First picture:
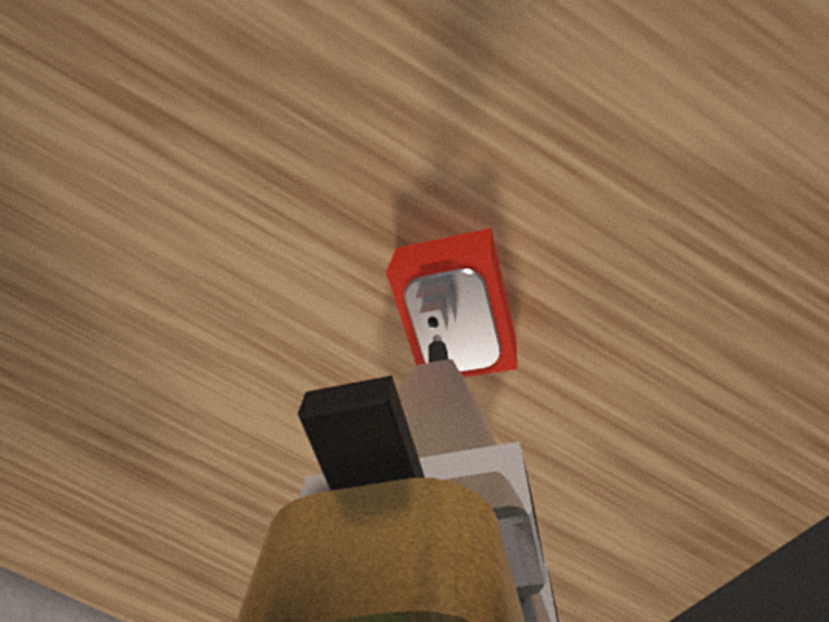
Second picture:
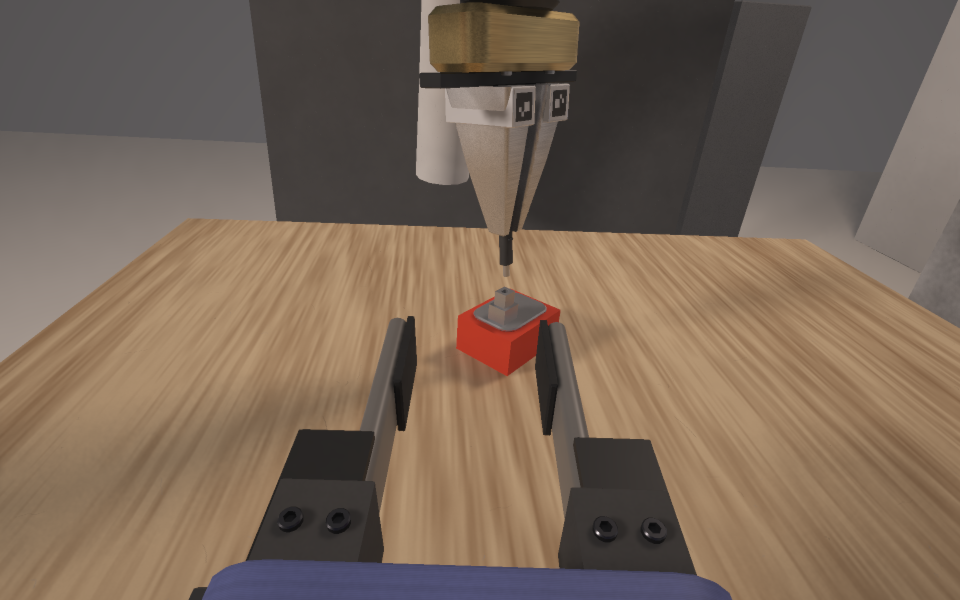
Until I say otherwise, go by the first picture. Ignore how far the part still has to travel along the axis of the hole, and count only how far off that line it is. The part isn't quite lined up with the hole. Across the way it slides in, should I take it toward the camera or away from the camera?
toward
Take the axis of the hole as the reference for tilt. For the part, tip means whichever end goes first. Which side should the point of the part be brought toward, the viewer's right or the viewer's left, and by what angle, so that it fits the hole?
The viewer's right, 6°
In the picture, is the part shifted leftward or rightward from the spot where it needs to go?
It's shifted rightward.
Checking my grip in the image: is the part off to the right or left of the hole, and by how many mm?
Right, 3 mm
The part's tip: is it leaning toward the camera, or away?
away
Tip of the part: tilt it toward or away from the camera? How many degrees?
Toward, 3°
